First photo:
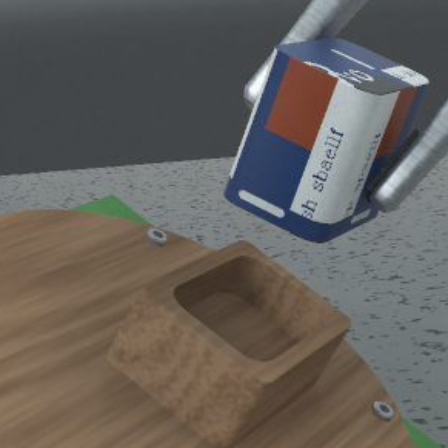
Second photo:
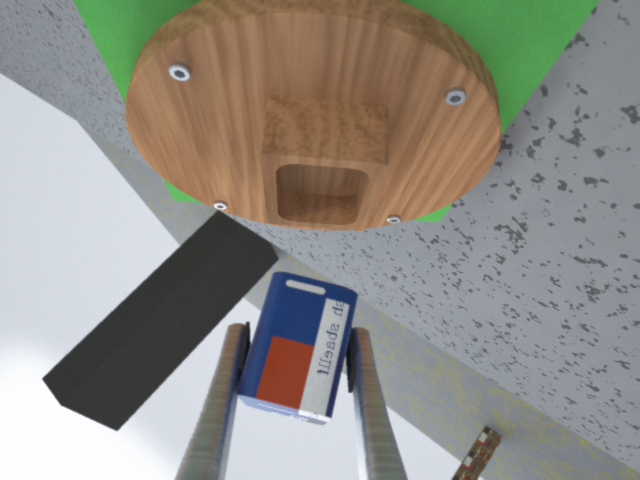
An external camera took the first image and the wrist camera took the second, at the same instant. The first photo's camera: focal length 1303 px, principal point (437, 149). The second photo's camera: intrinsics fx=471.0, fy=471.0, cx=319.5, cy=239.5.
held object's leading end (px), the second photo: (312, 298)
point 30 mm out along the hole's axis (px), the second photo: (314, 283)
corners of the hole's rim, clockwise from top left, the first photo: (163, 292), (248, 250), (335, 317), (260, 368)
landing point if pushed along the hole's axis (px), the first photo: (239, 314)
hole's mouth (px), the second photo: (320, 198)
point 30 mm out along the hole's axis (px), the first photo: (310, 208)
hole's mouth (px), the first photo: (254, 305)
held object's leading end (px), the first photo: (302, 205)
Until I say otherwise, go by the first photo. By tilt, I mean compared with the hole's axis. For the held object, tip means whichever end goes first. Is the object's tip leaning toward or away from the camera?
It's leaning toward the camera.
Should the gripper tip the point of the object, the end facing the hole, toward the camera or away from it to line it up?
Away from it
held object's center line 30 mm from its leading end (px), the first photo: (347, 87)
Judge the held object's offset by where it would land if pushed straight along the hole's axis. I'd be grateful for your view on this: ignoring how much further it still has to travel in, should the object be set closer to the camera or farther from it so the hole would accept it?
farther
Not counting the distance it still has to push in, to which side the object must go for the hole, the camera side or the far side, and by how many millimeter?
To the far side, 7.4 mm.
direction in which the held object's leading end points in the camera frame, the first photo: [-0.36, 0.90, 0.25]
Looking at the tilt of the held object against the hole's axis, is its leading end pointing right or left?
right
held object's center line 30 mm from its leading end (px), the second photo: (289, 391)
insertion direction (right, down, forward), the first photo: [-0.50, 0.81, 0.32]
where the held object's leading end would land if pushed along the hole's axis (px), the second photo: (319, 208)
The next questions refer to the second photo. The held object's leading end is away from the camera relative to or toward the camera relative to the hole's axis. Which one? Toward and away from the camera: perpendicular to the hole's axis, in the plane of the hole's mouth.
away
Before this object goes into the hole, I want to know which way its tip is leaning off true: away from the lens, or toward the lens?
Away from the lens
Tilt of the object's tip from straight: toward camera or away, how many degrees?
Away, 2.5°
